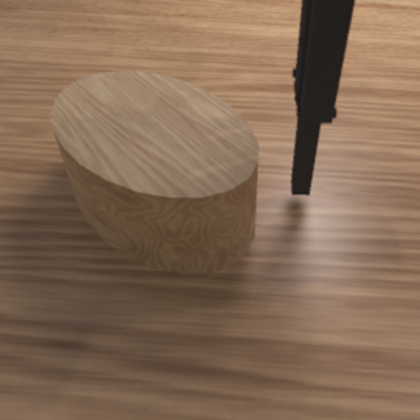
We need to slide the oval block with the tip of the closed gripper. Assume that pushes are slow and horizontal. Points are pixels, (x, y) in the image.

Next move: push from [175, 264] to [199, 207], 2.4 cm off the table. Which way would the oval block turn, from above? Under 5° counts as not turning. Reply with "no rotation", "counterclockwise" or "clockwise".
counterclockwise
